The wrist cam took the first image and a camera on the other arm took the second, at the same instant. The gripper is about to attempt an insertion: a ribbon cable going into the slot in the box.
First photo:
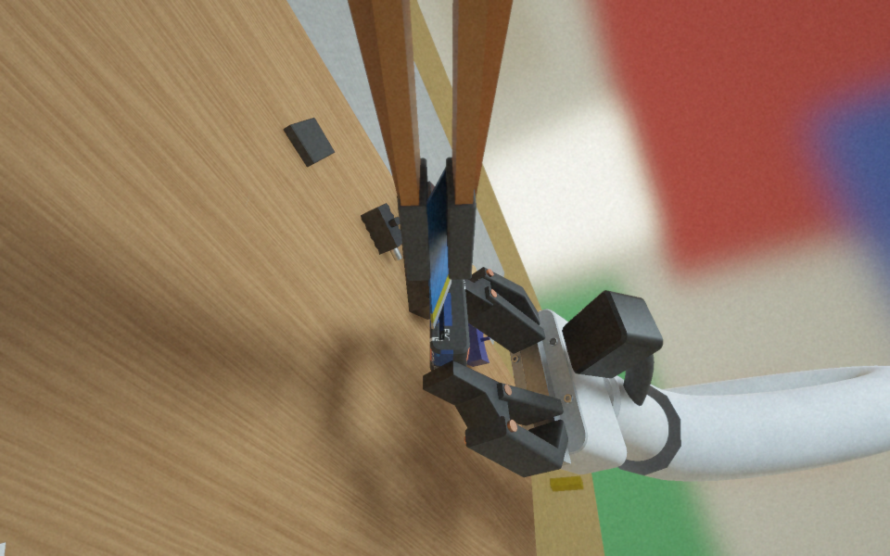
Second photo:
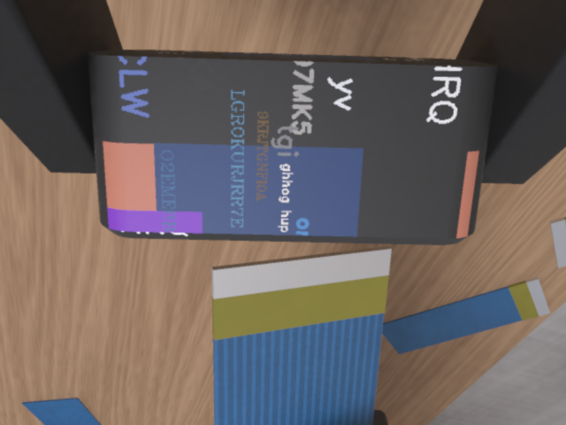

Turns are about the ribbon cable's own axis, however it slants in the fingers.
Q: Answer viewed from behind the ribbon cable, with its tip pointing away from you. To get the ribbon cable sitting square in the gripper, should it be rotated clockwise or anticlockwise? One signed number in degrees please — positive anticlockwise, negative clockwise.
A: 18
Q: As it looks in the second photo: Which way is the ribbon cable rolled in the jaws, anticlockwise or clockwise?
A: Anticlockwise
